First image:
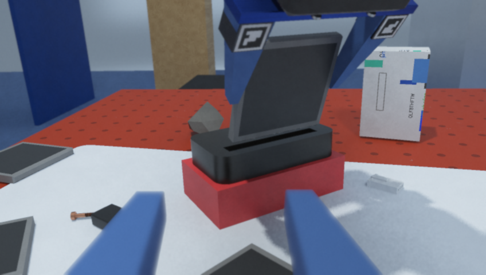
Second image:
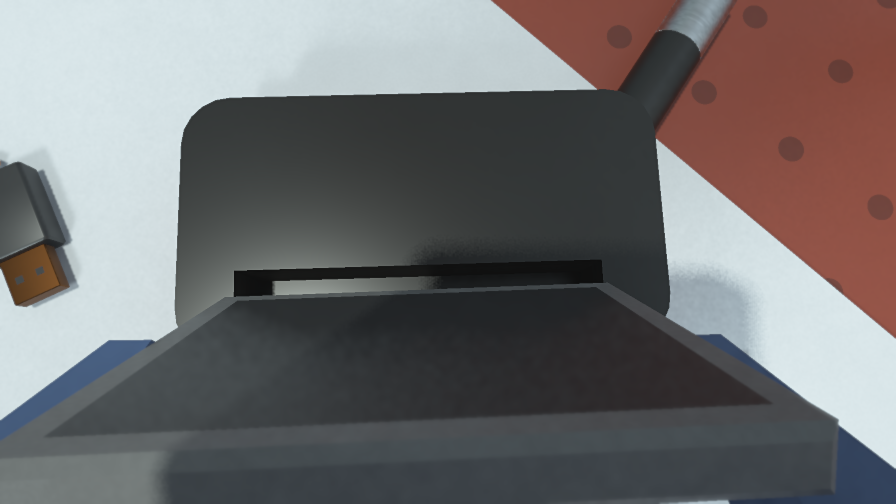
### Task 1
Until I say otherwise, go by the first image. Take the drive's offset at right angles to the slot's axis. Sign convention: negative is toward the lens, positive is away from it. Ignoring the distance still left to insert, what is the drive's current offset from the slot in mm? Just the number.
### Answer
-3.4

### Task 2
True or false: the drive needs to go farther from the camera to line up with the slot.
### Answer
True

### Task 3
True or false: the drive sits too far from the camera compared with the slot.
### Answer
False

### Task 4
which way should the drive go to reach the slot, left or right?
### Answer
left

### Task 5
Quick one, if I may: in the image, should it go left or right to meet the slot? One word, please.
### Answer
left

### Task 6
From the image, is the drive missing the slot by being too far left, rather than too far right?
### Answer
No

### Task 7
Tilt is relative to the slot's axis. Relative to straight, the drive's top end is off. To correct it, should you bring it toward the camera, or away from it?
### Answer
away

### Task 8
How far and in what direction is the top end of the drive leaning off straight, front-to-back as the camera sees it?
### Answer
14° toward the camera

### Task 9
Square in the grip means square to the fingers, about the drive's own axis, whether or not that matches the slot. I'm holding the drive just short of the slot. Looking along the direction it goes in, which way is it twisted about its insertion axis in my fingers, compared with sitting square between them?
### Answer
Counterclockwise

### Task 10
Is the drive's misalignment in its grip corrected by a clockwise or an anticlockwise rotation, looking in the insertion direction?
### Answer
Clockwise

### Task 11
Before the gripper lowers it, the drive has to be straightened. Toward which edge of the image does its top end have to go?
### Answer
Left
